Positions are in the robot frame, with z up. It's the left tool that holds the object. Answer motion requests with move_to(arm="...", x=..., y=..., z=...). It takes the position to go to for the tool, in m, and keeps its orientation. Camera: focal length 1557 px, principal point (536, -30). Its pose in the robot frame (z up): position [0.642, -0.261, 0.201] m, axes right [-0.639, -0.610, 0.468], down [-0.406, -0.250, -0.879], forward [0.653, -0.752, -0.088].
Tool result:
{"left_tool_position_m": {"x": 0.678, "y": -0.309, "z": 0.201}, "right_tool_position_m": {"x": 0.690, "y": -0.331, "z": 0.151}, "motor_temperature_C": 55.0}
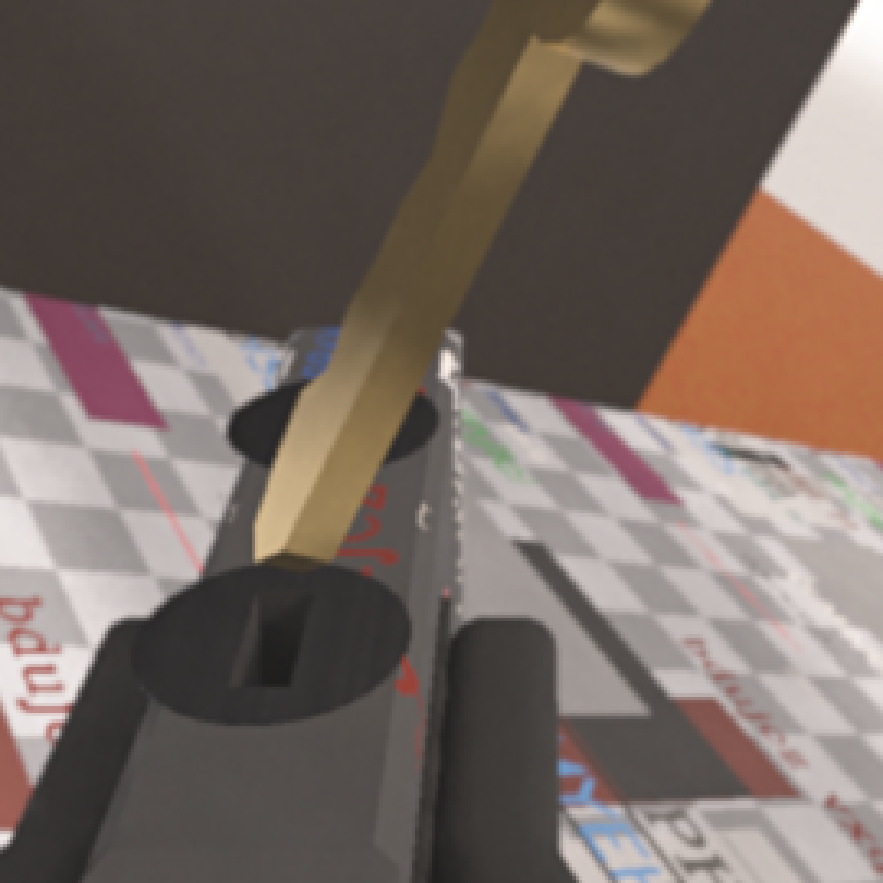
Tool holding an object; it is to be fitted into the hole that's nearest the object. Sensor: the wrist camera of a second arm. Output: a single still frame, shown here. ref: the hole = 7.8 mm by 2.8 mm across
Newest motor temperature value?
55.0 C
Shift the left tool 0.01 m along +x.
move_to(arm="left", x=0.688, y=-0.309, z=0.201)
